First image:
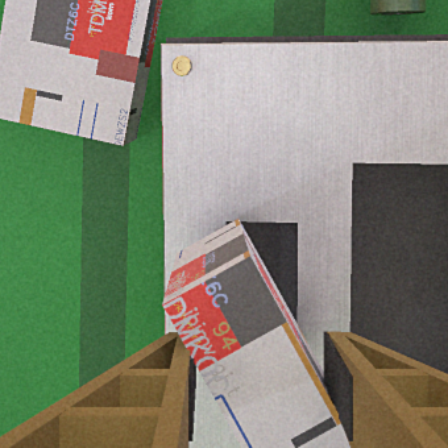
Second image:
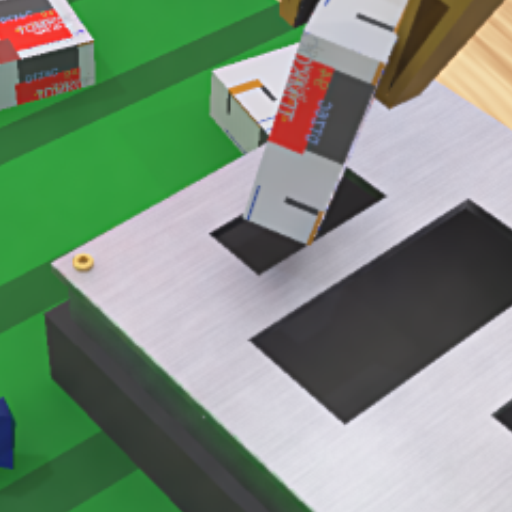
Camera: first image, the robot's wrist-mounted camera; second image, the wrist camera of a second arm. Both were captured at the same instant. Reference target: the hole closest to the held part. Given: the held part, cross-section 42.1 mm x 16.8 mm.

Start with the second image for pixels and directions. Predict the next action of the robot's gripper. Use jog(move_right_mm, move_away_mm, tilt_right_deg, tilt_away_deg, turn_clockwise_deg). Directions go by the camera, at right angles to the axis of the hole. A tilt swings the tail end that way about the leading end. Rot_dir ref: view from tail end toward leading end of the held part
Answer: jog(0.4, -2.7, -9, 0, 29)
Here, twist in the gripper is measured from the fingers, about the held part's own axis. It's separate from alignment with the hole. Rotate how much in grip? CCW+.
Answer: -29.1°
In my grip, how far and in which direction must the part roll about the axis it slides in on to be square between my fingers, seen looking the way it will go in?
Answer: 29.1° clockwise
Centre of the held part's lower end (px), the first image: (250, 313)
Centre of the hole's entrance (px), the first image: (261, 306)
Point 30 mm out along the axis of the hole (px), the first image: (253, 355)
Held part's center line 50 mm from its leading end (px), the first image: (267, 389)
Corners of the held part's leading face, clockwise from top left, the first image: (176, 252), (238, 218), (324, 373), (262, 407)
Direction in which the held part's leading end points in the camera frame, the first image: [0.00, 0.00, 1.00]
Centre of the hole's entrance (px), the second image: (299, 214)
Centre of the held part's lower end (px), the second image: (303, 176)
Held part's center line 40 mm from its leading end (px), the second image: (355, 35)
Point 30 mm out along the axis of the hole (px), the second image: (314, 114)
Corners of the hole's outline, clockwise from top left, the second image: (208, 233), (336, 158), (387, 196), (258, 275)
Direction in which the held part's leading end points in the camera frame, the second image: [-0.17, 0.56, 0.81]
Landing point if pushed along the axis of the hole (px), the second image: (298, 207)
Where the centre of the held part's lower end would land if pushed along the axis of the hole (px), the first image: (253, 299)
